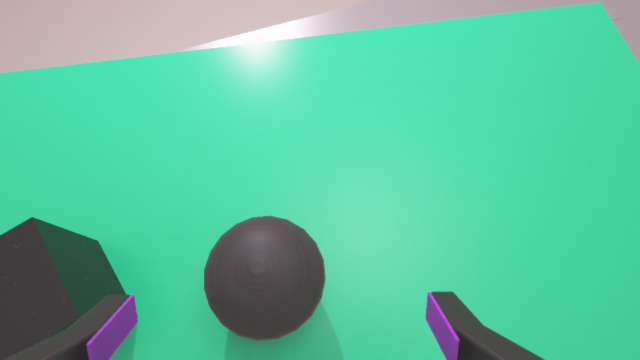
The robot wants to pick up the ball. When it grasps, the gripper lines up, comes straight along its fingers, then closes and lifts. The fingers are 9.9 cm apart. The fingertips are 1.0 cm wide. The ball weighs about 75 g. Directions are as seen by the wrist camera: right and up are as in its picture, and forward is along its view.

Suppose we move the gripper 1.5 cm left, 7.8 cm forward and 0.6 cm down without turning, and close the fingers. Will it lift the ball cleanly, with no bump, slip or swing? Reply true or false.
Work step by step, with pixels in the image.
Open fingertips: (182, 267) and (358, 266)
Their height above the table: 1.9 cm
Way in: clear.
The fingers overlap it by 4.5 cm from their tips.
Width at the pads: 6.1 cm
Once gripped, the pads press on it head-on.
Weight: about 75 g
Center of mass: (266, 275)
The pads can hold that.
Answer: true

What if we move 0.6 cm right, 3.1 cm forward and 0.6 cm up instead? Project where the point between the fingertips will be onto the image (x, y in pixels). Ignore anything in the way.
(304, 265)

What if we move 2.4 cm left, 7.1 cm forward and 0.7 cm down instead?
(252, 271)

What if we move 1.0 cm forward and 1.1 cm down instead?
(285, 325)

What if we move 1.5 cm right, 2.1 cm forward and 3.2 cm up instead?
(326, 207)
